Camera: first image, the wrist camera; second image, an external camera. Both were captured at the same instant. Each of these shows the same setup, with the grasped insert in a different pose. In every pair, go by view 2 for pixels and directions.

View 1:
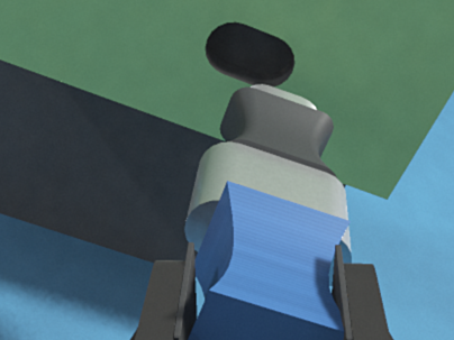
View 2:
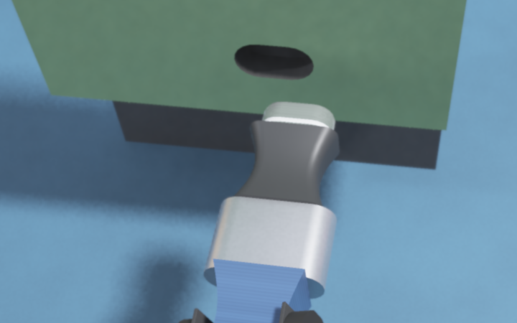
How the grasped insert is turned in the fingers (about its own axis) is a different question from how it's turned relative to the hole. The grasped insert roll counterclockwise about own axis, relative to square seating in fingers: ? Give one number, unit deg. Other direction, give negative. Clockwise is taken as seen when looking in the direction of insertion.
-19
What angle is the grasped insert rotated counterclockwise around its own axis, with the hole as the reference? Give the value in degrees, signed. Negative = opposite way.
3
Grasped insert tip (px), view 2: [300, 115]
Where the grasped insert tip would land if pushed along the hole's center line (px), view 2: [307, 75]
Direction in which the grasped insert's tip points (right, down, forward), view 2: [0.15, -0.81, 0.57]

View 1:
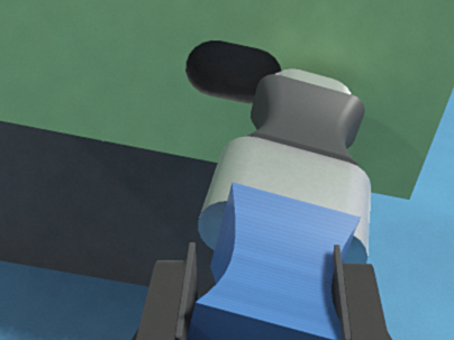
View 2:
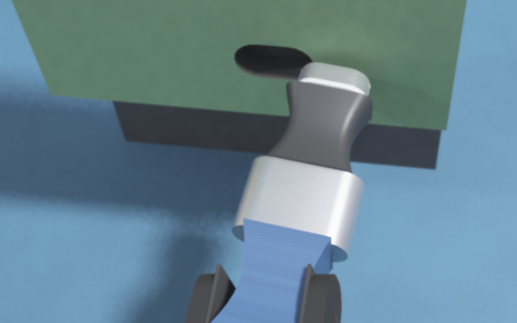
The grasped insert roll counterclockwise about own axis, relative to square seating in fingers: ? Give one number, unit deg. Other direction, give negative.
-12
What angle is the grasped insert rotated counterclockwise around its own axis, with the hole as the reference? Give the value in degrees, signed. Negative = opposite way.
-1
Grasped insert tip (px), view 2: [336, 76]
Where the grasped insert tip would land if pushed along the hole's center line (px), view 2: [337, 67]
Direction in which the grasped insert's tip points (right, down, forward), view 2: [0.23, -0.84, 0.49]

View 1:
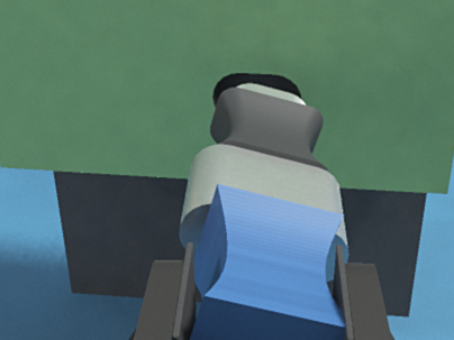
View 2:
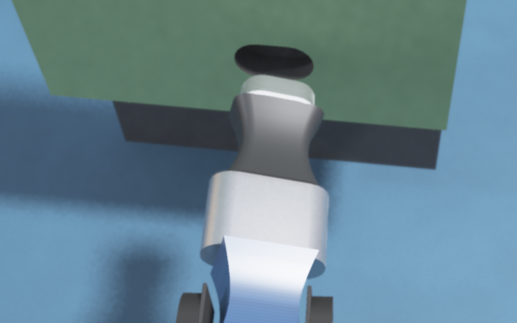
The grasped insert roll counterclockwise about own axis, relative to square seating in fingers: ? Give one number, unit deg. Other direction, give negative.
-15
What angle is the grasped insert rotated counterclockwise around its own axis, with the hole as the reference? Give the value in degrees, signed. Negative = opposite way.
-15
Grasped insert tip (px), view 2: [278, 90]
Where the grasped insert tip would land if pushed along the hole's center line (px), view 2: [285, 54]
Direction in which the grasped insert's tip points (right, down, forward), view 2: [0.03, -0.82, 0.58]

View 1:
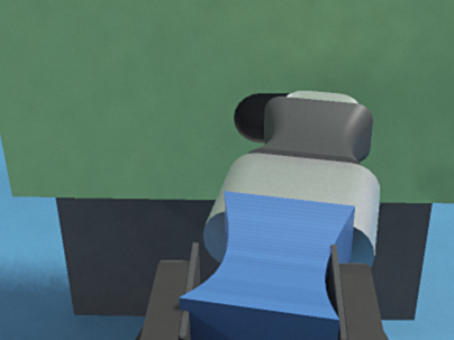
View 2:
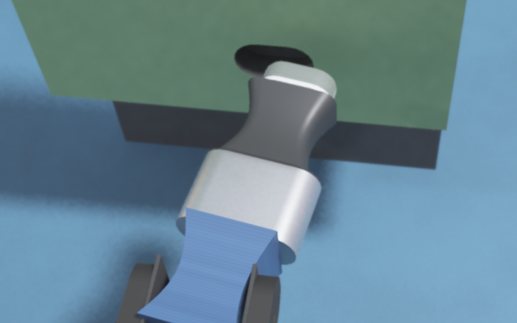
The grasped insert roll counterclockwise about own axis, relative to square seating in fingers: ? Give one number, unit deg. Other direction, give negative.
0
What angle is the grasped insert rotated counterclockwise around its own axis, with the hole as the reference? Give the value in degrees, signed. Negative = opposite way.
0
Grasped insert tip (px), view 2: [302, 78]
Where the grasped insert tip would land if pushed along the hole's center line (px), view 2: [307, 48]
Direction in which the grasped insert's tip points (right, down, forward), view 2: [0.28, -0.78, 0.57]

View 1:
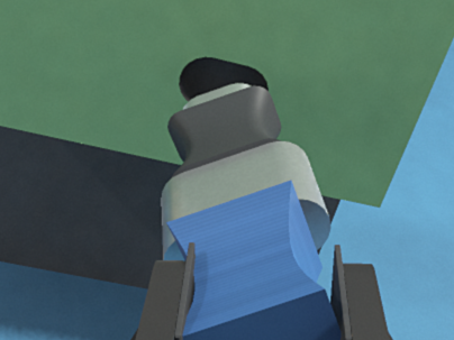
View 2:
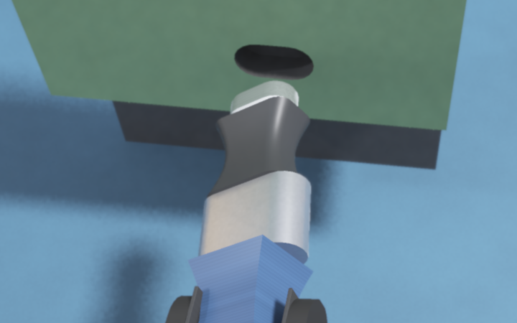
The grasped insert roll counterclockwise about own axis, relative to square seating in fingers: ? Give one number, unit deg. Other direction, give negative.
18
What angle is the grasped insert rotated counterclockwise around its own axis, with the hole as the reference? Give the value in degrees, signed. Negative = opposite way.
33
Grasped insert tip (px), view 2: [264, 98]
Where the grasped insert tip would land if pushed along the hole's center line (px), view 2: [272, 61]
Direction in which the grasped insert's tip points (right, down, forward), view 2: [0.01, -0.79, 0.61]
